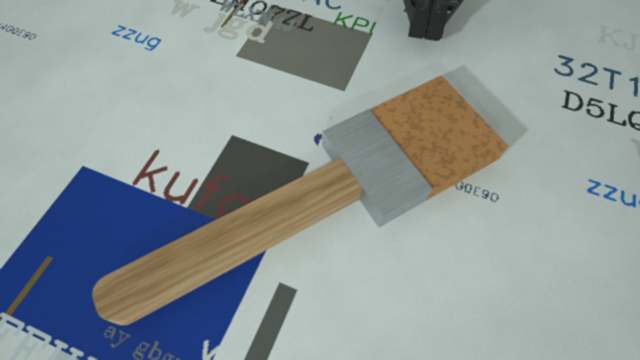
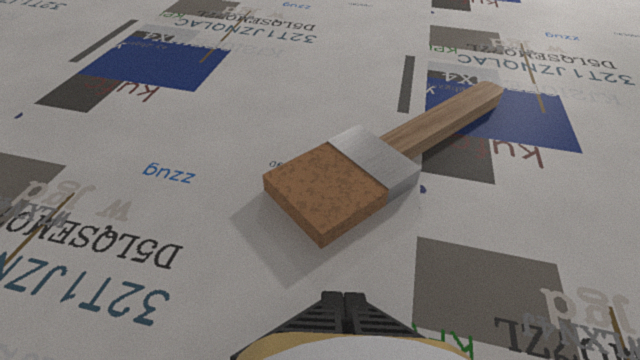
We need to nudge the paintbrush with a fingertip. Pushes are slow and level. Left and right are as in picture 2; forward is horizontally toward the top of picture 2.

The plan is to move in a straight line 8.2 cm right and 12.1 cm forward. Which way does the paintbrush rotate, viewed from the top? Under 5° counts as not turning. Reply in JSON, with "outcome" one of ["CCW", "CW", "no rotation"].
{"outcome": "no rotation"}

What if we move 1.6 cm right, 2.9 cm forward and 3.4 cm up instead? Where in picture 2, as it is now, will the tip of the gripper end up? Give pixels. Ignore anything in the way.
(384, 196)

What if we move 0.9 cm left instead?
(321, 303)
